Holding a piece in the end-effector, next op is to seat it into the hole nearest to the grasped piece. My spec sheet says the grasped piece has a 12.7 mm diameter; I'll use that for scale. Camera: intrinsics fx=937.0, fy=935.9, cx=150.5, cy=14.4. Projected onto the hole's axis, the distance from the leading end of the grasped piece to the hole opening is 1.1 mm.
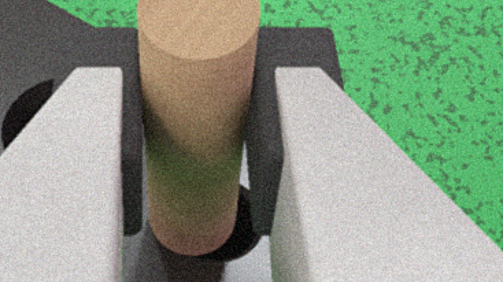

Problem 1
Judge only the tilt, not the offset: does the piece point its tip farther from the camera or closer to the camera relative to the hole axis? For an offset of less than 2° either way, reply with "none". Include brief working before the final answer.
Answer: If it were straight, the piece would be seen about 33° from end-on
It's seen about 24° from end-on
Its back end leans 33 - 24 = 9° closer to the camera, so its tip points farther from the camera
Answer: Farther
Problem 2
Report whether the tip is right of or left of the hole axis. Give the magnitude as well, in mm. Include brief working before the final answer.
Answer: Tip at x=191, y=213, hole at x=215, y=218
Gap along the axis ≈ 1.1 mm
Pushed straight in, it lands at x=191, y=218
Its miss has a component of 23.2 px left
Scale that way ≈ 6.78 px/mm
Offset = 23.2 / 6.78 = 3.4 mm
Answer: 3.4 mm left
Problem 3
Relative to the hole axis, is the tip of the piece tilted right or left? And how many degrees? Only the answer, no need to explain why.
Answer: 0°
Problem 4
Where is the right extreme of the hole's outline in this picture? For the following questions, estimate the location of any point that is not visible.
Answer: x=258, y=222
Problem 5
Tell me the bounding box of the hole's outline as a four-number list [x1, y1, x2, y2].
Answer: [171, 181, 258, 257]
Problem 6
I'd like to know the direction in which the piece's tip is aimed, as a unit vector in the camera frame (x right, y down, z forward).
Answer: [0.02, 0.59, 0.81]
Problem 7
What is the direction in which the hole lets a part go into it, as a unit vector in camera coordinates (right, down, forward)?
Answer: [0.00, 0.70, 0.71]
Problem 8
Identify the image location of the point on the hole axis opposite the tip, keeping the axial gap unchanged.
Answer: x=215, y=214
